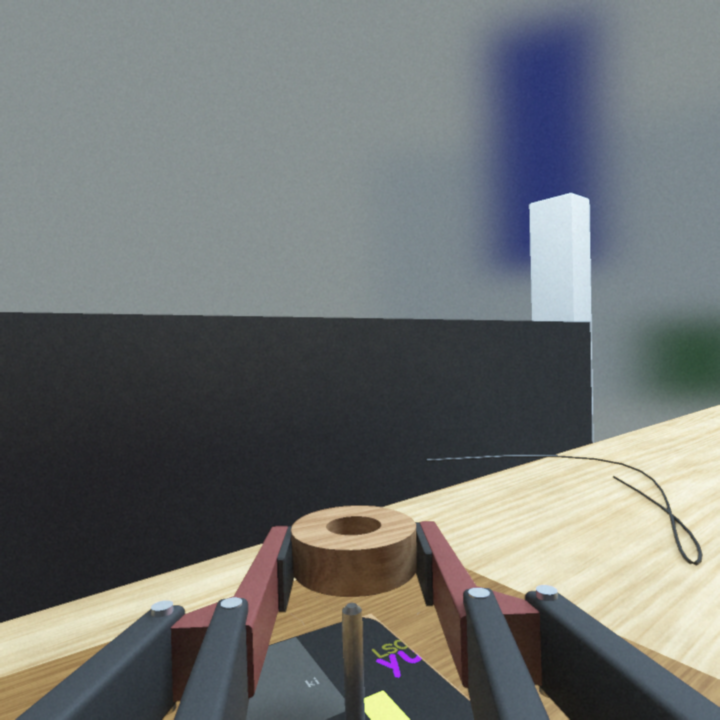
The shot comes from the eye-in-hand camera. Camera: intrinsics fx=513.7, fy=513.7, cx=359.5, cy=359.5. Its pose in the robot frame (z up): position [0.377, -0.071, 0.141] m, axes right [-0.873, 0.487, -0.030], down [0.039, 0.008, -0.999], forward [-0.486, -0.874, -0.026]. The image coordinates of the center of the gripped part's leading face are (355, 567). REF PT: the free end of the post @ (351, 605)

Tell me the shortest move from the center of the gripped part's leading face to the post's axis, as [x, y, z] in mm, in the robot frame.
[-1.2, -5.6, 0.0]
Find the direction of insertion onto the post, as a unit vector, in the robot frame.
[0.00, 0.00, -1.00]
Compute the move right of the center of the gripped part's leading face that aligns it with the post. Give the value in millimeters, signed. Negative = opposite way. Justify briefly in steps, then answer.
Leading end at (355, 567), post at (351, 605)
Gap along the axis ≈ 15.1 mm
Pushed straight on, it lands at (356, 613)
Its miss has a component of 4.5 px right
Scale that way ≈ 3.04 px/mm
Offset = 4.5 / 3.04 = 1.5 mm
So: -1.5
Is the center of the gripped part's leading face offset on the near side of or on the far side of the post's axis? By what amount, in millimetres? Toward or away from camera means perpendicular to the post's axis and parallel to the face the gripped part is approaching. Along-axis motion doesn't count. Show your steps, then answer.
Leading end at (355, 567), post at (351, 605)
Gap along the axis ≈ 15.1 mm
Pushed straight on, it lands at (356, 613)
Its miss has a component of 8.6 px to the near side
Scale that way ≈ 1.55 px/mm
Offset = 8.6 / 1.55 = 5.5 mm
So: Near side, 5.5 mm
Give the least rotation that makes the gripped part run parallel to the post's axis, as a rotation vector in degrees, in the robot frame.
[0, 0, 0]
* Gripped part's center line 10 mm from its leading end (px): (354, 536)
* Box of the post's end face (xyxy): [346, 602, 356, 607]
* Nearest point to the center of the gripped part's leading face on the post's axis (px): (350, 560)
